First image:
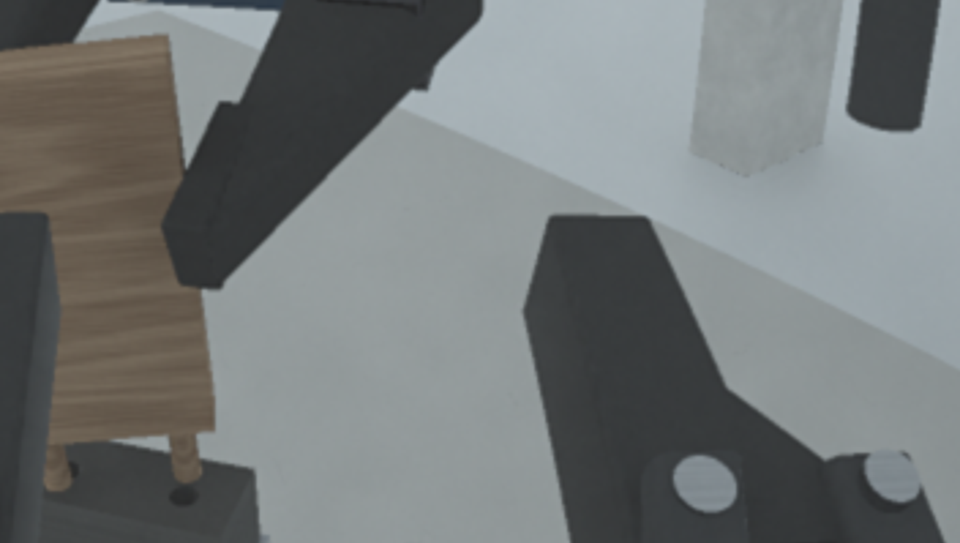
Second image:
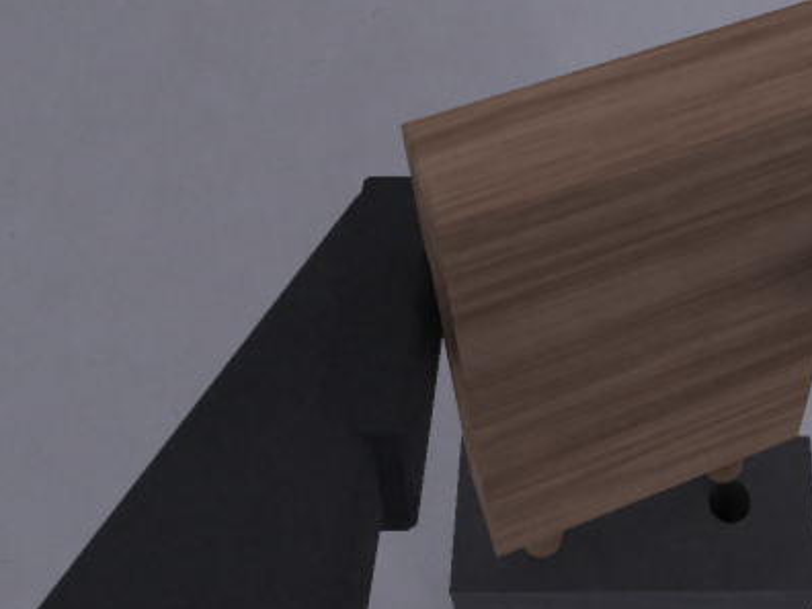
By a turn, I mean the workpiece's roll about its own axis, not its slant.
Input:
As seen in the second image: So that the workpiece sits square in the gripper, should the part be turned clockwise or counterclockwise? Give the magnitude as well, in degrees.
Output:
Clockwise, 21 deg

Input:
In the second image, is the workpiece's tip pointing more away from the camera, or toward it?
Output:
Away
